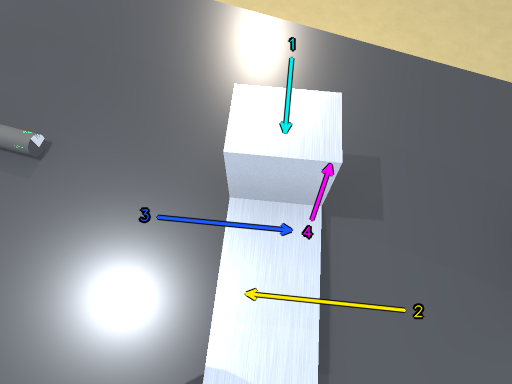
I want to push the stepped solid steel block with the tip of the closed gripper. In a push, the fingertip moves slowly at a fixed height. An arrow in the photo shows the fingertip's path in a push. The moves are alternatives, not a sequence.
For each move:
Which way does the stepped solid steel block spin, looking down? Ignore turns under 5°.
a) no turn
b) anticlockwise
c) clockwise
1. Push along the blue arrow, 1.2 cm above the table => b
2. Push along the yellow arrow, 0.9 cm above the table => c
